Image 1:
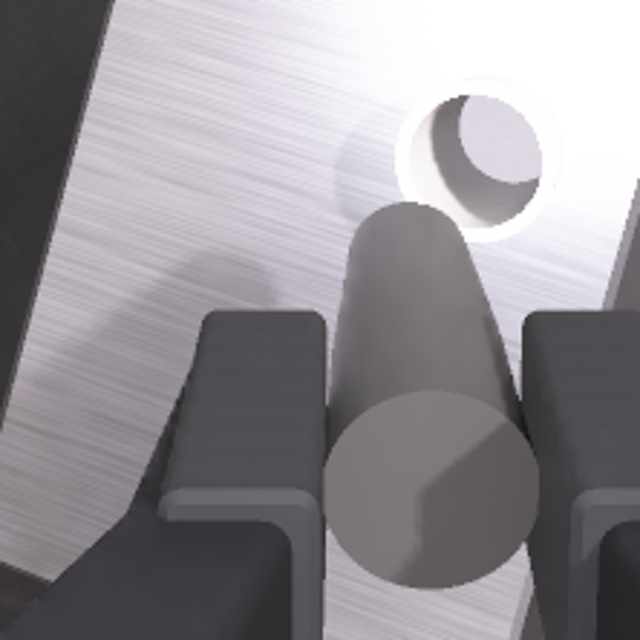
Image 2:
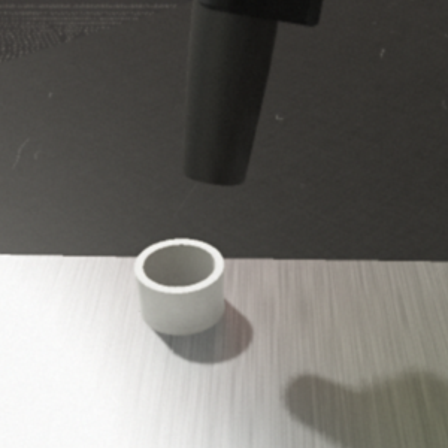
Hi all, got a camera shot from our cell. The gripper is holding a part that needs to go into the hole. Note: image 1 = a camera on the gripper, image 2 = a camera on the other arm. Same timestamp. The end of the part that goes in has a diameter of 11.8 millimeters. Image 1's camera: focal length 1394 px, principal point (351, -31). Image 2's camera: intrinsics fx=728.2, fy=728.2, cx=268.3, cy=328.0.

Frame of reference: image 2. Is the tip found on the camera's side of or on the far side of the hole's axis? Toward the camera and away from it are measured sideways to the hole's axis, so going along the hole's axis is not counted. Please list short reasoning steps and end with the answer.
Tip at (213, 175), hole at (179, 264)
Gap along the axis ≈ 17.9 mm
Pushed straight in, it lands at (216, 270)
Its miss has a component of 7.1 px towards the camera
Scale that way ≈ 3.55 px/mm
Offset = 7.1 / 3.55 = 2.0 mm
So: Camera's side

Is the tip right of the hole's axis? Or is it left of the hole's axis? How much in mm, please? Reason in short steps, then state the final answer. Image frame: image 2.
Tip at (213, 175), hole at (179, 264)
Gap along the axis ≈ 17.9 mm
Pushed straight in, it lands at (216, 270)
Its miss has a component of 37.0 px right
Scale that way ≈ 5.94 px/mm
Offset = 37.0 / 5.94 = 6.2 mm
So: Right, 6.2 mm

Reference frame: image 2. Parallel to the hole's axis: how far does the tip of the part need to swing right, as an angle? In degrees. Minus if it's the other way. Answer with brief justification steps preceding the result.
Tip at (213, 175)
20 mm back along its center line: (232, 36)
If it were straight, that would be at (208, 43)
The difference has a component of 25.7 px right
At about 7.3 px/mm, that's 25.7 / 7.3 = 3.5 mm
Its back end leans asin(3.5 / 20) = 10° that way, so its tip points left
So: 10

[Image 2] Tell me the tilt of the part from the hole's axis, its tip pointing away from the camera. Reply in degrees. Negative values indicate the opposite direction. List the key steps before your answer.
If it were straight, the part would be seen about 60° from end-on
It's seen about 75° from end-on
Its back end leans 75 - 60 = 15° away from the camera, so its tip points towards the camera
So: -15
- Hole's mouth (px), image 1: (474, 161)
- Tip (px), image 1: (408, 258)
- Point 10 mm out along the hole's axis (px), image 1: (459, 175)
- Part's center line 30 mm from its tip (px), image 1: (428, 461)
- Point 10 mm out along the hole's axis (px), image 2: (175, 214)
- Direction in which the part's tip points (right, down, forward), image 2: [-0.17, 0.89, 0.43]
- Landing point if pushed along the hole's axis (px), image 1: (442, 223)
